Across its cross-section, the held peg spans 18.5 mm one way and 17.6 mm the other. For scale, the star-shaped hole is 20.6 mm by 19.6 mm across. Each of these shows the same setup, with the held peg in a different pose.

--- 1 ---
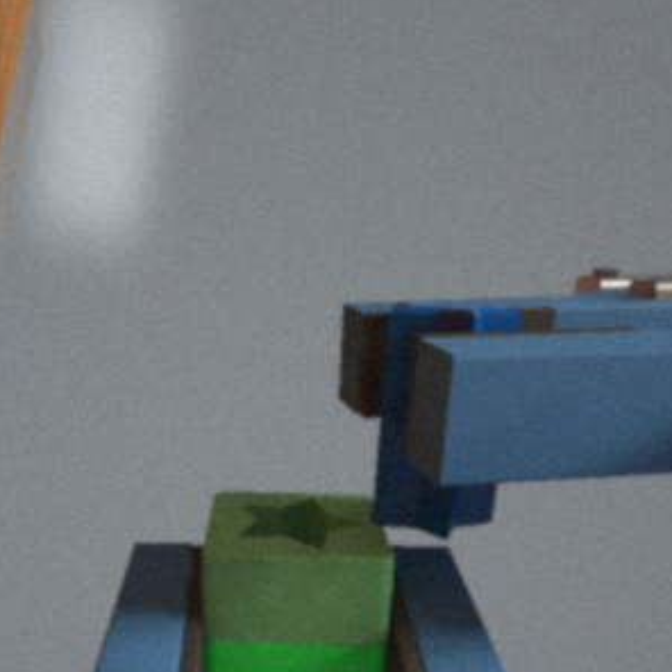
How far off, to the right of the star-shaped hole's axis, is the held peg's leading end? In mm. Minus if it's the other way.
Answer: 19.3
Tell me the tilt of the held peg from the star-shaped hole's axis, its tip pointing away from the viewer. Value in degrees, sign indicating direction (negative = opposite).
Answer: -2
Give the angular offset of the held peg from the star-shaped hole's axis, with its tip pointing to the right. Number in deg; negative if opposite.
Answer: 0
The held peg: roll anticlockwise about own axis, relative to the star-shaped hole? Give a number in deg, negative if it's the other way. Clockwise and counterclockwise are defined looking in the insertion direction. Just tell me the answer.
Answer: -11

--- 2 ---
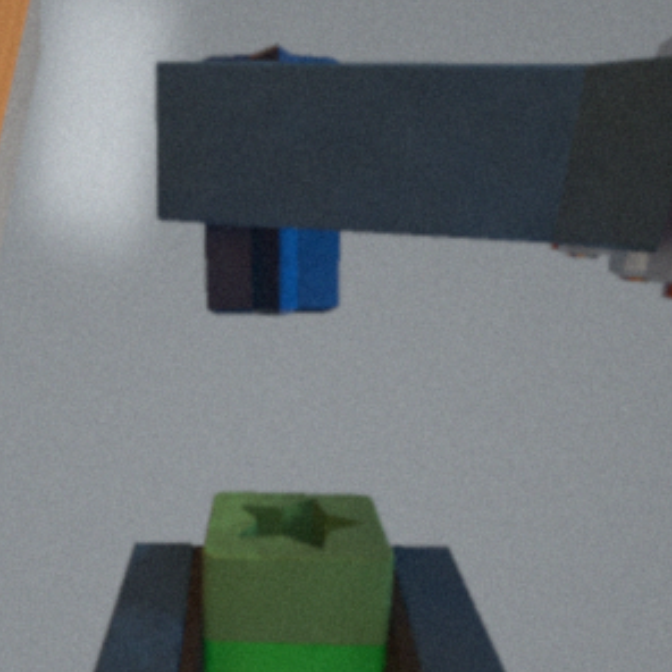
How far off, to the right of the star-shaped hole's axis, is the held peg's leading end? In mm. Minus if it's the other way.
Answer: -4.6
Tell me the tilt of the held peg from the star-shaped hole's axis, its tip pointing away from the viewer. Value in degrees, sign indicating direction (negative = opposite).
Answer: -3
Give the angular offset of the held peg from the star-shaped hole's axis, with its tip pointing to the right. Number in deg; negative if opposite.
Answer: 2
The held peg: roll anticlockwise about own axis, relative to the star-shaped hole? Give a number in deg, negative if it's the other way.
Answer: -11
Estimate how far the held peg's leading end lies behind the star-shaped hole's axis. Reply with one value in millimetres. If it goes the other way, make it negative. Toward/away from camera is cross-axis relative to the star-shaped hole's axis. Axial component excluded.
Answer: 4.1

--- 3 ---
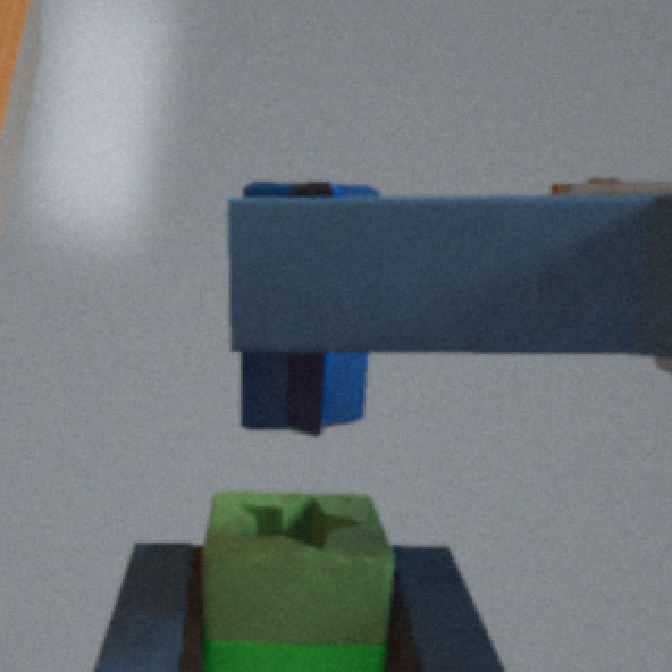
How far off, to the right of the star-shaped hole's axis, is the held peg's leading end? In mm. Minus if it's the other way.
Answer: -0.5
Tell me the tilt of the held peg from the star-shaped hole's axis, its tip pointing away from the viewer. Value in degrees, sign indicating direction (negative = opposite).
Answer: 0
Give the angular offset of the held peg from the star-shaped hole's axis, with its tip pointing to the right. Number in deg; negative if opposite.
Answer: 0
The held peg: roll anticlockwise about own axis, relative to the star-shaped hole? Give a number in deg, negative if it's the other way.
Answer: 0

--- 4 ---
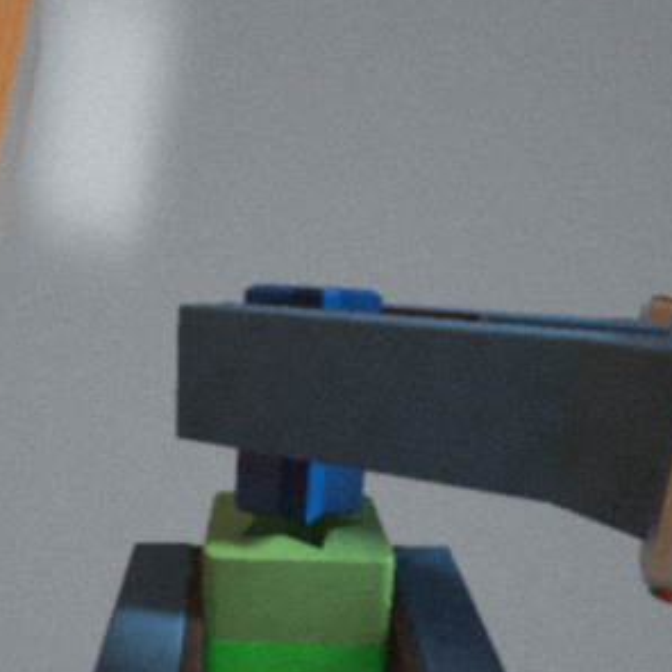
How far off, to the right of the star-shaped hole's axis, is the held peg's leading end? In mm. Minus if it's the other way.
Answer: -0.1
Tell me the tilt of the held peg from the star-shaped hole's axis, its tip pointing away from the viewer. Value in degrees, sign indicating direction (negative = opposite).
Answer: -3
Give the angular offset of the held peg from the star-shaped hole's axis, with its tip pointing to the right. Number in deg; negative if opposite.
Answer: -2
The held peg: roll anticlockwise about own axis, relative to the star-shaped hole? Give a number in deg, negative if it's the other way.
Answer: -12
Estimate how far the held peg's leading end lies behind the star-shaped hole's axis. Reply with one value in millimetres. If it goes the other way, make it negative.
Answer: -1.7

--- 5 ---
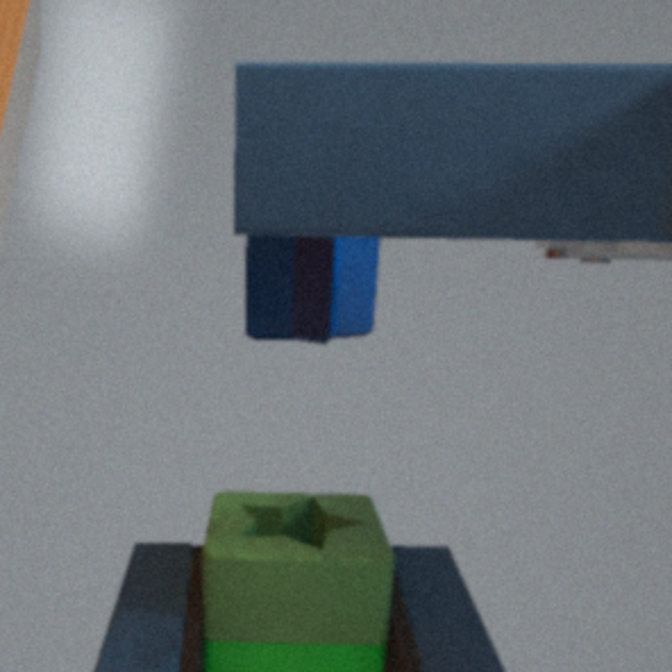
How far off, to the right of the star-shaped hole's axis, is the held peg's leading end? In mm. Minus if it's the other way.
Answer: 0.0
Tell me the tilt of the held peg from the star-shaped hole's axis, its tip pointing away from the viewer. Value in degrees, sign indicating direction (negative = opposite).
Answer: 0
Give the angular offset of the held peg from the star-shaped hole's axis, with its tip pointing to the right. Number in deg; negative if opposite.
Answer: 0
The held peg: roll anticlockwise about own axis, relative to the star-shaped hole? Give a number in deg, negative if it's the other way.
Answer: 0
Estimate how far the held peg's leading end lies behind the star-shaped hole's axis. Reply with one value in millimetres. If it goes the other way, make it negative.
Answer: 0.0

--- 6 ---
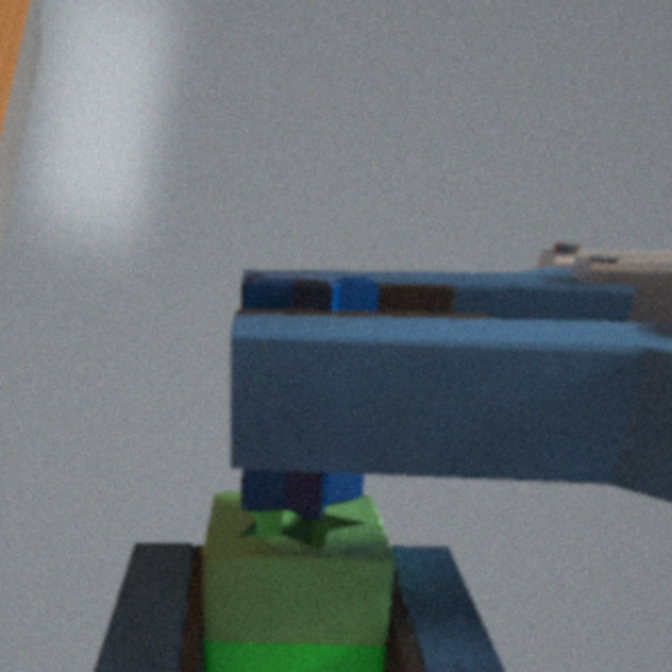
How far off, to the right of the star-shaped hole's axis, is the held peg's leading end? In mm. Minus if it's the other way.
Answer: 0.0
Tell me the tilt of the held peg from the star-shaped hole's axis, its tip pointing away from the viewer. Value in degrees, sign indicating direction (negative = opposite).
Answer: 0
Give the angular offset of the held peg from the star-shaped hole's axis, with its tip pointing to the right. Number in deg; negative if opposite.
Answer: 0
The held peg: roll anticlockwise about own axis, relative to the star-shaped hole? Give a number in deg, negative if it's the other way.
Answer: 0
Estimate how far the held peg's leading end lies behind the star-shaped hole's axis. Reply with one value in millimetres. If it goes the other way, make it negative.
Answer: -2.5

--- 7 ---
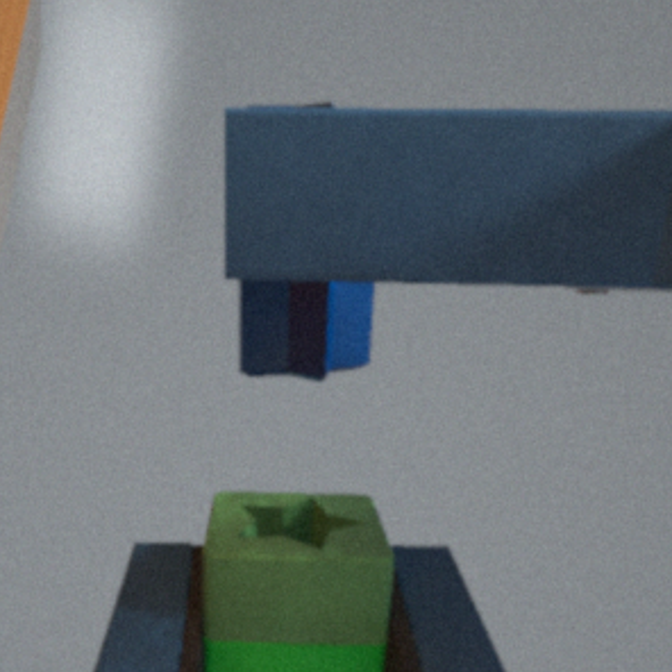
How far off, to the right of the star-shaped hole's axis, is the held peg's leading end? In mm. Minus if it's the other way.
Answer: -0.4
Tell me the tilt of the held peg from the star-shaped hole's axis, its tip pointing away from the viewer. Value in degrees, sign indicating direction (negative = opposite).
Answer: 2
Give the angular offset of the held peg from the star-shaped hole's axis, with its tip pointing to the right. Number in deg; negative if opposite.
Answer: 1
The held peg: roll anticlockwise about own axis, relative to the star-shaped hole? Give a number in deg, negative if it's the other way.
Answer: 0
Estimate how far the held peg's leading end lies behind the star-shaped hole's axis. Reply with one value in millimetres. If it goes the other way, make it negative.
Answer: -2.2
